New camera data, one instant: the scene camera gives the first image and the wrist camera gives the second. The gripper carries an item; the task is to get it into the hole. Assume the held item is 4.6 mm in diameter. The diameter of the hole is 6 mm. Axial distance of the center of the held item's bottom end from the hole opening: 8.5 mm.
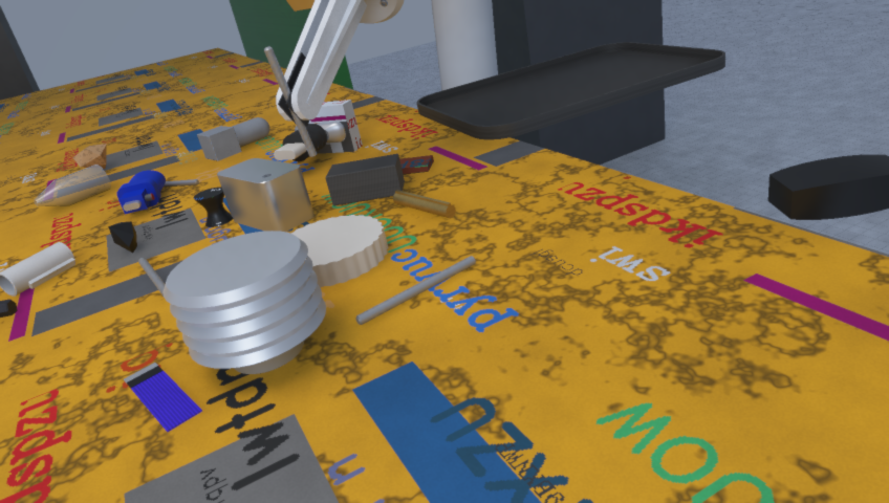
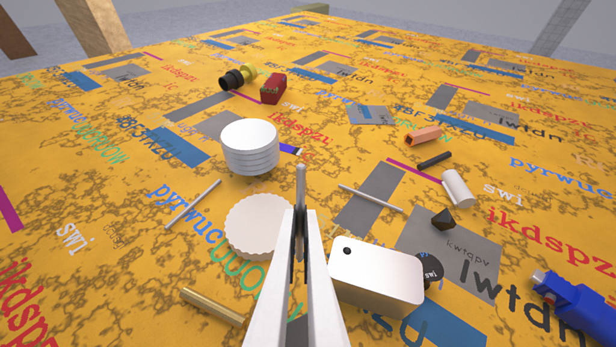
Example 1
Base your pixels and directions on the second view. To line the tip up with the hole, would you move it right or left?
Right

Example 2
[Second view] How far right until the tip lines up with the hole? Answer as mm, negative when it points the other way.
28.9

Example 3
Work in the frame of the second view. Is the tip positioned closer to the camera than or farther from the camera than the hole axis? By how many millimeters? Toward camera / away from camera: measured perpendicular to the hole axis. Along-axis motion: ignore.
16.5 mm closer

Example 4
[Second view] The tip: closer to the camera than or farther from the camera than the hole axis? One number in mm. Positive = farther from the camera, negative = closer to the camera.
-16.5

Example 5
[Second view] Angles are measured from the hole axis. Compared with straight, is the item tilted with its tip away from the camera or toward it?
It's tilted with its tip toward the camera.

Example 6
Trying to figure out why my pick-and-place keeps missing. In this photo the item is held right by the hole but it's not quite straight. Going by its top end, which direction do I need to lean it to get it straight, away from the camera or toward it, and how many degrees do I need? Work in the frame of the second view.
Toward the camera, 10°

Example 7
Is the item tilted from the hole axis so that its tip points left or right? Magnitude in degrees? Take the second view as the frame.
2° right
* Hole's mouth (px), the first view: (267, 175)
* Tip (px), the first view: (313, 155)
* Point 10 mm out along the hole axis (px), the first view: (262, 160)
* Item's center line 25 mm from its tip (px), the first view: (297, 117)
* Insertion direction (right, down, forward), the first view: [0.18, 0.88, 0.44]
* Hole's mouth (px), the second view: (347, 250)
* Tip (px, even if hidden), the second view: (299, 257)
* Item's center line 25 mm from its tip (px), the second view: (299, 229)
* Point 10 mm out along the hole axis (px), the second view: (349, 243)
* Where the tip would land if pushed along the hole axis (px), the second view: (299, 264)
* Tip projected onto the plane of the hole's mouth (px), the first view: (317, 169)
